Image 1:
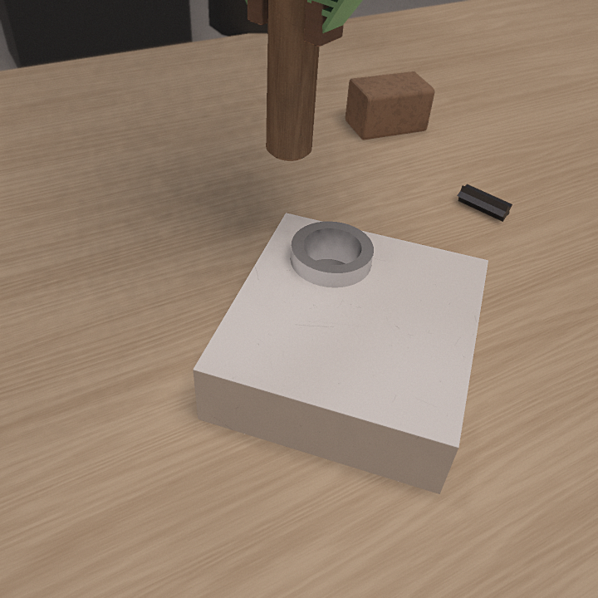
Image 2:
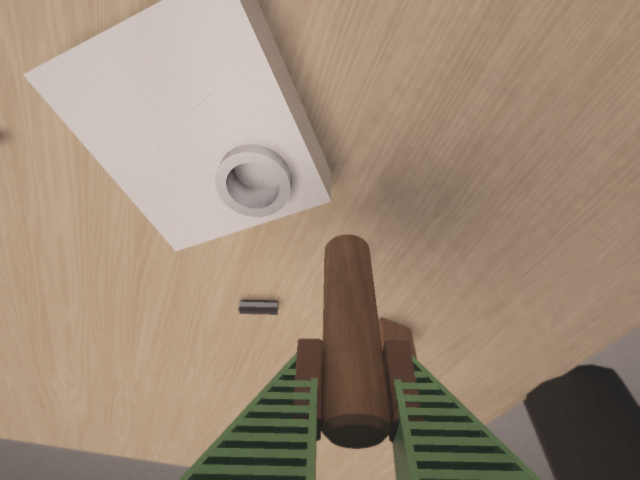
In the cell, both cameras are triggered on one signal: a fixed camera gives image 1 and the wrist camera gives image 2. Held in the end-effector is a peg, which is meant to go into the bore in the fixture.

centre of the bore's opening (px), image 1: (332, 246)
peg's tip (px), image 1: (288, 151)
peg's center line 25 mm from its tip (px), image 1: (291, 91)
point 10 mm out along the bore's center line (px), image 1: (335, 224)
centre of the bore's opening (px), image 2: (252, 186)
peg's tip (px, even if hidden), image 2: (346, 248)
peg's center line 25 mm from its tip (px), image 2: (349, 295)
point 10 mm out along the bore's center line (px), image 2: (248, 200)
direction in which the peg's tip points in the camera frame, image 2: [0.02, -0.64, 0.77]
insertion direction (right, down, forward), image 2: [0.02, -0.64, 0.77]
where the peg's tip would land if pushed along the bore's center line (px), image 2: (345, 225)
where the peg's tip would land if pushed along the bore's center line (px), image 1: (287, 184)

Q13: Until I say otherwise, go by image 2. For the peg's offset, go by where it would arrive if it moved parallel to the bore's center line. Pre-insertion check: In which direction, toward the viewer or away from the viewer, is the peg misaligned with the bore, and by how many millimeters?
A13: Away from the viewer, 14.4 mm
